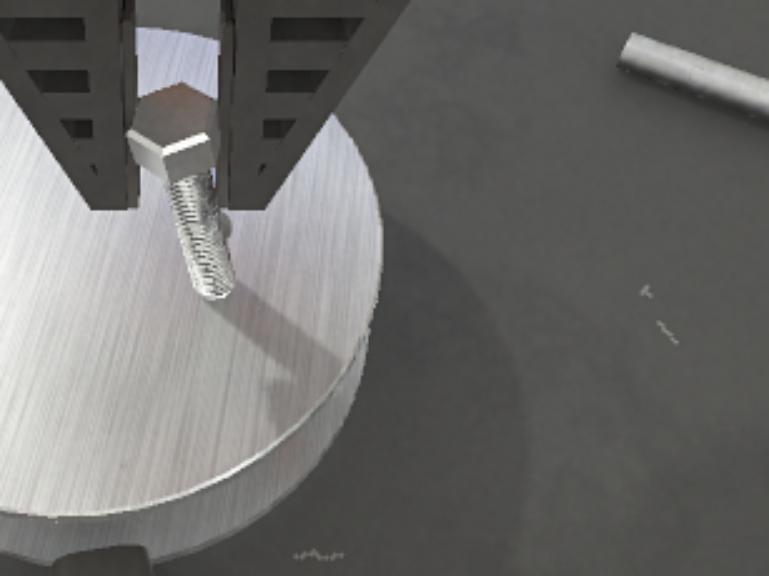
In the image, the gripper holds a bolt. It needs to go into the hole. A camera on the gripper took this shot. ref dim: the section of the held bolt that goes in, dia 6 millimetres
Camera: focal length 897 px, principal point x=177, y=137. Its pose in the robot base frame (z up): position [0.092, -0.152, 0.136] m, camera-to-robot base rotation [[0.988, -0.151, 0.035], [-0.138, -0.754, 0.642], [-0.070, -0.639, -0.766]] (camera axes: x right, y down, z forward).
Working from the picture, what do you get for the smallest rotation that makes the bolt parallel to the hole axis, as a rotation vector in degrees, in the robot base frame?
[0, 5, 0]
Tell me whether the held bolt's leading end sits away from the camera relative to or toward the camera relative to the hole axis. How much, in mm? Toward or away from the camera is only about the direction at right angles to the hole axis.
toward, 10 mm
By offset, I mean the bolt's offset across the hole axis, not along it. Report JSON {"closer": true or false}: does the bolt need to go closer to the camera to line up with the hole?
{"closer": false}
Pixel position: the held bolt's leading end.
x=214, y=281
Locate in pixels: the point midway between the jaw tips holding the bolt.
x=177, y=194
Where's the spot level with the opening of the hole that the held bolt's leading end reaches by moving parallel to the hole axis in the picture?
x=214, y=286
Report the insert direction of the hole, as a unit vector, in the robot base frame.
[0.00, 0.00, -1.00]
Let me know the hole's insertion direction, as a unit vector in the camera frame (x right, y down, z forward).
[0.07, 0.64, 0.77]
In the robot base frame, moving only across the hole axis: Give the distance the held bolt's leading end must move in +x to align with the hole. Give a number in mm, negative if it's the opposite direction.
1
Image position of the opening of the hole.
x=209, y=227
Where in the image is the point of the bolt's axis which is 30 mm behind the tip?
x=180, y=150
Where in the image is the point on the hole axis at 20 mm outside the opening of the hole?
x=202, y=142
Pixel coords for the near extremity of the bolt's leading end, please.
x=215, y=300
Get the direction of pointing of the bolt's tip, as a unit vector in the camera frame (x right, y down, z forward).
[0.16, 0.63, 0.76]
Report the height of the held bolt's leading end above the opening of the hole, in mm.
1 mm
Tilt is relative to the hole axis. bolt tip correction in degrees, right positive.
-5
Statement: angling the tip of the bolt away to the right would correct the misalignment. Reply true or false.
false
